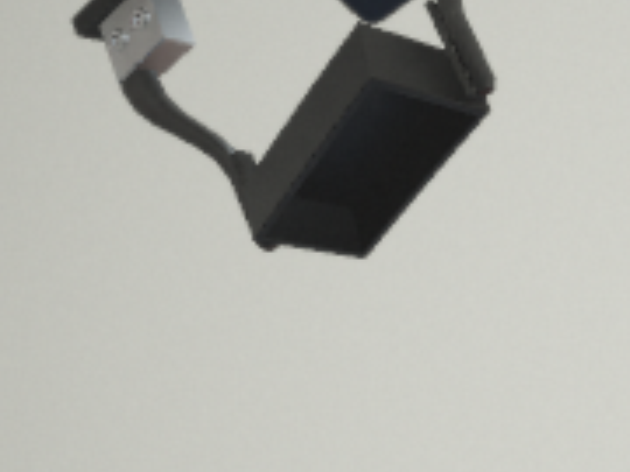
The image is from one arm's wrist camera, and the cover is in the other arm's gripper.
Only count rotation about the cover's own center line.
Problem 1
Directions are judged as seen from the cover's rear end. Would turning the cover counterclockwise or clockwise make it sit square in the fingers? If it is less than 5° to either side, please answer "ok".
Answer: Counterclockwise
